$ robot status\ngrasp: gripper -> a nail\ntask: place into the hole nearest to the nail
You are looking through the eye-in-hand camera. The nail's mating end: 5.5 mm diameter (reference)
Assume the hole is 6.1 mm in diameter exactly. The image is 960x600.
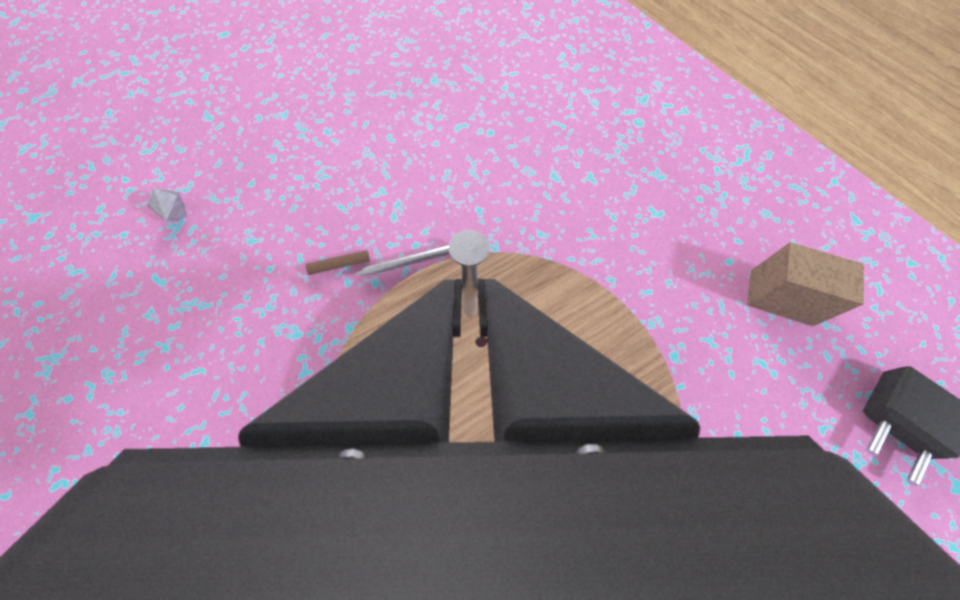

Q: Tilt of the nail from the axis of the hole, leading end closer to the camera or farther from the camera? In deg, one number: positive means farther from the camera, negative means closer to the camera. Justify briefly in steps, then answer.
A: Leading end at x=470, y=317
50 mm back along its center line: x=469, y=260
If it were straight, that would be at x=469, y=264
The difference has a component of 3.8 px farther from the camera
At about 2.85 px/mm, that's 3.8 / 2.85 = 1.3 mm
Its back end leans asin(1.3 / 50) = 1° that way, so its leading end points closer to the camera
Answer: -1
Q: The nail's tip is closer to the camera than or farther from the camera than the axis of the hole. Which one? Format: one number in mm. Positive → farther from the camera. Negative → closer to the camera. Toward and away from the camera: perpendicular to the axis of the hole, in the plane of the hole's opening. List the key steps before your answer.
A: Leading end at x=470, y=317, hole at x=481, y=341
Gap along the axis ≈ 29.9 mm
Pushed straight in, it lands at x=470, y=338
Its miss has a component of 2.5 px farther from the camera
Scale that way ≈ 2.0 px/mm
Offset = 2.5 / 2.0 = 1.2 mm
Answer: 1.2
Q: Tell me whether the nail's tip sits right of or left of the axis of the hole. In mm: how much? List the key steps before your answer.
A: Leading end at x=470, y=317, hole at x=481, y=341
Gap along the axis ≈ 29.9 mm
Pushed straight in, it lands at x=470, y=338
Its miss has a component of 11.1 px left
Scale that way ≈ 2.07 px/mm
Offset = 11.1 / 2.07 = 5.4 mm
Answer: left, 5.4 mm
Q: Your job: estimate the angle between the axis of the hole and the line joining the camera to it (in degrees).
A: 16 deg
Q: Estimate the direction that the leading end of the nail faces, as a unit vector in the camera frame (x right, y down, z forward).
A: [-0.01, 0.43, 0.90]
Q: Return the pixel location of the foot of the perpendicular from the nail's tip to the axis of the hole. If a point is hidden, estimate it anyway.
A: x=482, y=321
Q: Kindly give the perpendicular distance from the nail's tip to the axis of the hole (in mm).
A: 5.5 mm
